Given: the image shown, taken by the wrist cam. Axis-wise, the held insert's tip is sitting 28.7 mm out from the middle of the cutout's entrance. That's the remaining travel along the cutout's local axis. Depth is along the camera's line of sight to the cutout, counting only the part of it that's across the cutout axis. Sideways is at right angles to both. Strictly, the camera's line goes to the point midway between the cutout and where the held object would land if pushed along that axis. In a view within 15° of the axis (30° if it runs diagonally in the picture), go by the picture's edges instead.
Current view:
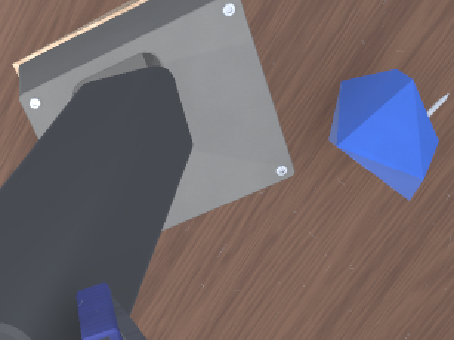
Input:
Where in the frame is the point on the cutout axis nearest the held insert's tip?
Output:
(140, 130)
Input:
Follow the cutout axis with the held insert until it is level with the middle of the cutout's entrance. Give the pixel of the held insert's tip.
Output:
(122, 98)
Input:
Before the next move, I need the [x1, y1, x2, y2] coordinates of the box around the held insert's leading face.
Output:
[77, 64, 193, 167]
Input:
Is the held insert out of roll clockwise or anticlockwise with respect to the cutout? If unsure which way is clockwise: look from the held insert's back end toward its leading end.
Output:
clockwise
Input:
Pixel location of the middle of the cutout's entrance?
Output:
(128, 109)
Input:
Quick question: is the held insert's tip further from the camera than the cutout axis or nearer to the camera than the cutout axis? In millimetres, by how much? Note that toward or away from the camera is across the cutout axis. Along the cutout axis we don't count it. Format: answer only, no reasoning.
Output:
nearer, 5.1 mm
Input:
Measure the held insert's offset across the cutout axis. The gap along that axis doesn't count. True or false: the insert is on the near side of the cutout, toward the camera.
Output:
True
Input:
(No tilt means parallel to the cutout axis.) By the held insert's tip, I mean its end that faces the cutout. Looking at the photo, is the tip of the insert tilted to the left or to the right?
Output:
To the right.
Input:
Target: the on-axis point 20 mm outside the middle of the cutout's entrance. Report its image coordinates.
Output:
(136, 123)
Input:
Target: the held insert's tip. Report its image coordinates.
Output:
(135, 119)
